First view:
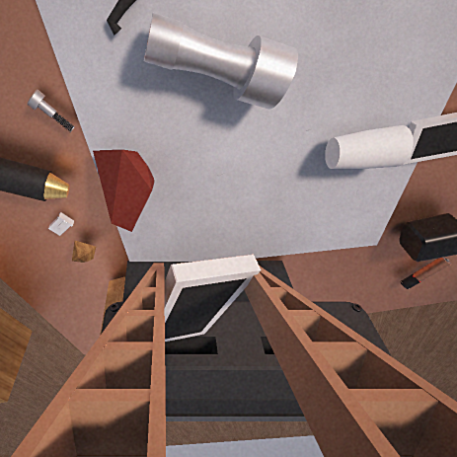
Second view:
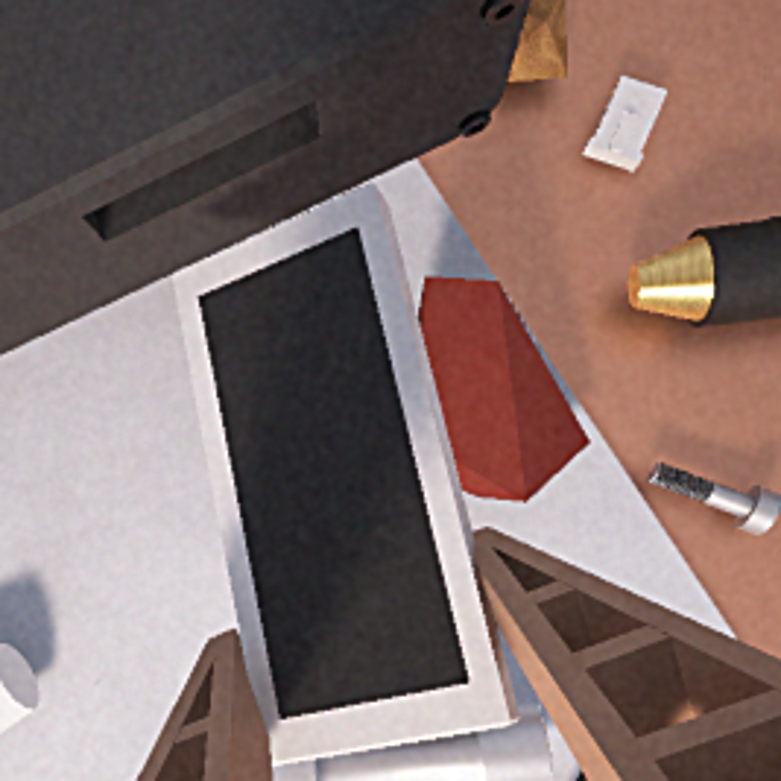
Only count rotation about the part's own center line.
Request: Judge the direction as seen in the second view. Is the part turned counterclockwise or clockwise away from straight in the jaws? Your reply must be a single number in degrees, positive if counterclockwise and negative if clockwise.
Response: 14
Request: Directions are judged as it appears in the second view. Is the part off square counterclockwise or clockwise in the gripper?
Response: counterclockwise
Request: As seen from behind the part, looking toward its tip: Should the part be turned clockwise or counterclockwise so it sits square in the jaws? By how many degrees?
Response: 14° clockwise
